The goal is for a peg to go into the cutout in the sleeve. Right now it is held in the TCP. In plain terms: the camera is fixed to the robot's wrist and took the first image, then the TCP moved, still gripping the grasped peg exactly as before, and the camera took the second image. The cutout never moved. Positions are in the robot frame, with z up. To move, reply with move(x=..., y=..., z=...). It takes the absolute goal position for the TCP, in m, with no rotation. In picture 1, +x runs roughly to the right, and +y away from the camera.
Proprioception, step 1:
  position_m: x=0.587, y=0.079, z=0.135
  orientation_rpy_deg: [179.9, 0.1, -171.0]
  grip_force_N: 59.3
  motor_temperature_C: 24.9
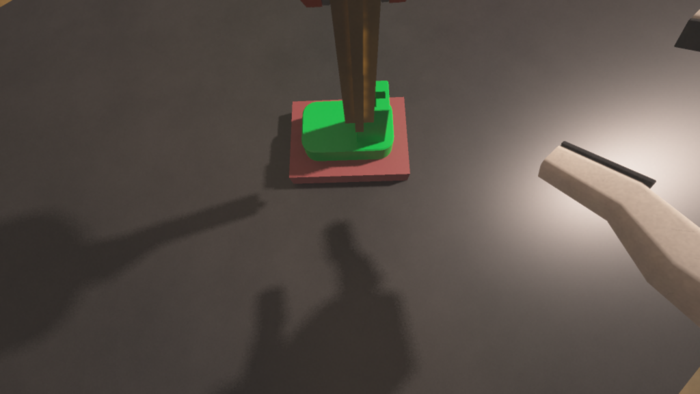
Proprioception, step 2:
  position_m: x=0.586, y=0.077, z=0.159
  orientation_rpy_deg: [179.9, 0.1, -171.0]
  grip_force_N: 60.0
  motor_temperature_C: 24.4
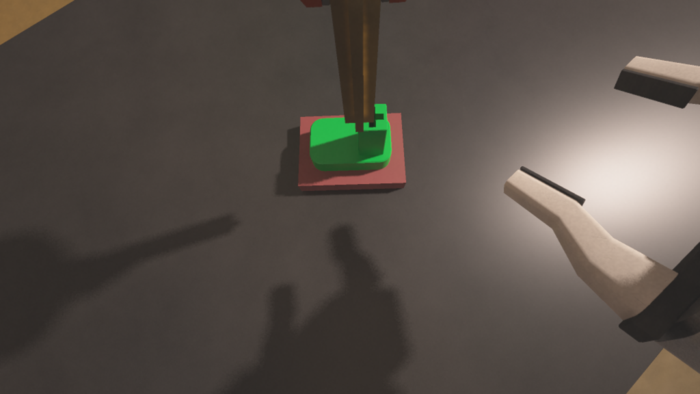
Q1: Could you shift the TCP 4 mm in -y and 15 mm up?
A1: move(x=0.586, y=0.073, z=0.174)
